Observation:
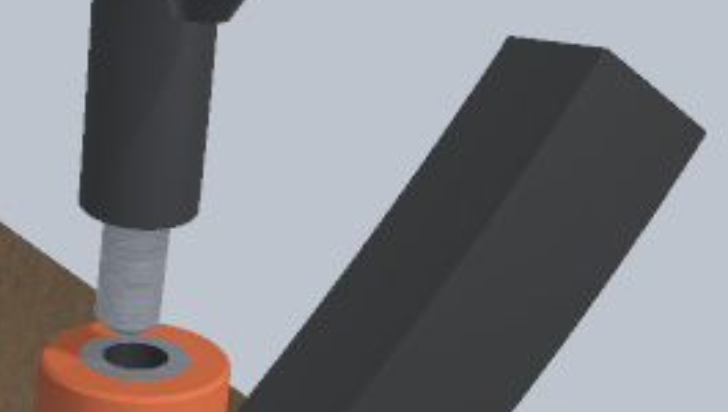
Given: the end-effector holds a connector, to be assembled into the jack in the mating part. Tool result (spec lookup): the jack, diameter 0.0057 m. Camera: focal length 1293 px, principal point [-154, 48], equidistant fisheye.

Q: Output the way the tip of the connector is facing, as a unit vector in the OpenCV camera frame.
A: [0.00, 0.95, 0.30]
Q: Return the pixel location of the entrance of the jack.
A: [135, 356]
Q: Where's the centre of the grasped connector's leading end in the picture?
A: [126, 323]
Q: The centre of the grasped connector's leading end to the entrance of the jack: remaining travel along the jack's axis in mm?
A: 3.3 mm
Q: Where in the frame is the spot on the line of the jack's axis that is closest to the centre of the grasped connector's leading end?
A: [138, 320]
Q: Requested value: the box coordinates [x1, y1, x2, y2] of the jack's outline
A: [102, 342, 168, 370]
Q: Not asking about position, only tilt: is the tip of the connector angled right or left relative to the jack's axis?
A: left
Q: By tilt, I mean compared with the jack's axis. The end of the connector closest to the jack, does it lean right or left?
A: It leans left.
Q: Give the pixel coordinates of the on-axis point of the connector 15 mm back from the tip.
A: [142, 157]
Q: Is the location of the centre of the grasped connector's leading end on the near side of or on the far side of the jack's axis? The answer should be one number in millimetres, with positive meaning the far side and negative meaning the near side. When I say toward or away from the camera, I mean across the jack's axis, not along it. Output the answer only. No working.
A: -0.8
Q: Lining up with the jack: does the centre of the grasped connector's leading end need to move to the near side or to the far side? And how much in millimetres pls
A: 0.8 mm to the far side
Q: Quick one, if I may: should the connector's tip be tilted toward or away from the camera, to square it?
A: Toward
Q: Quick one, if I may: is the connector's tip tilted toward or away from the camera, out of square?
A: Away
